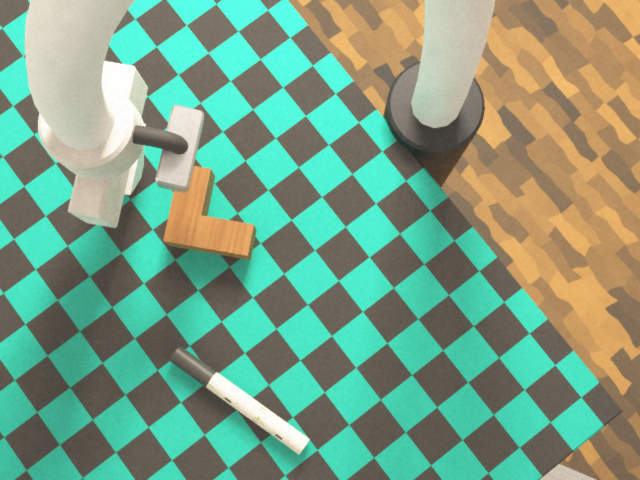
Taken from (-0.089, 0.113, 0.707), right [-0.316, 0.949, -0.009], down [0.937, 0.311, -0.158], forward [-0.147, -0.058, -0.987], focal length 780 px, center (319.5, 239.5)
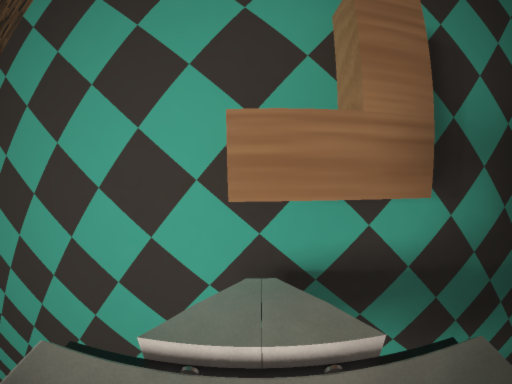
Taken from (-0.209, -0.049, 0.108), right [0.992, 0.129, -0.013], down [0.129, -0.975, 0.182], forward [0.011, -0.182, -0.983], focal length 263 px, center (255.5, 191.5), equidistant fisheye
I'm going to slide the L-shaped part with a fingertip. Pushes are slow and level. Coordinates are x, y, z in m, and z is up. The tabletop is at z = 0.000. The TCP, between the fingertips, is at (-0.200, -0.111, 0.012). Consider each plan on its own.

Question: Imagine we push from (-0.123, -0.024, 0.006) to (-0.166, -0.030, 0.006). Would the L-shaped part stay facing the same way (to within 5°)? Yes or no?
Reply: Yes

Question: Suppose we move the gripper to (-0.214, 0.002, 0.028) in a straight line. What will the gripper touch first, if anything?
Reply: The L-shaped part

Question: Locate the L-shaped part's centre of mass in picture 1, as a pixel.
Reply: (204, 219)

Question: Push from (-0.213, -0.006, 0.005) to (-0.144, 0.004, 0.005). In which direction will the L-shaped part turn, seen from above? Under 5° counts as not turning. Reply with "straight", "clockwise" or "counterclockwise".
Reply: clockwise

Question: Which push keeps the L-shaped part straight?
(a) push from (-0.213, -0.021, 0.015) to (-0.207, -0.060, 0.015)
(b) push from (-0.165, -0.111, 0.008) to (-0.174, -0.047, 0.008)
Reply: (b)

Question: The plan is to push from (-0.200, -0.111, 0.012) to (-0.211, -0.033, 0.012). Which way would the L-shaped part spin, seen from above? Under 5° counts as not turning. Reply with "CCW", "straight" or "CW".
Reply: CW

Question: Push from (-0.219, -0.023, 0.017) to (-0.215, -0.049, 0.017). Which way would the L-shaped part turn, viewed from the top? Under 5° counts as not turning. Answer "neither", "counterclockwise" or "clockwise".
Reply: counterclockwise

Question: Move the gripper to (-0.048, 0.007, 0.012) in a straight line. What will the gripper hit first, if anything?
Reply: The L-shaped part

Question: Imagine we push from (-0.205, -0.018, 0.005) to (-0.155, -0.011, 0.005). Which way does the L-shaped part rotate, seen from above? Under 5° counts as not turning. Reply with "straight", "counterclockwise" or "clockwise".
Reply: clockwise

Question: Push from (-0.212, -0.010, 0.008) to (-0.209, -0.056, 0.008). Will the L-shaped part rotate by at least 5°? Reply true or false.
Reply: true
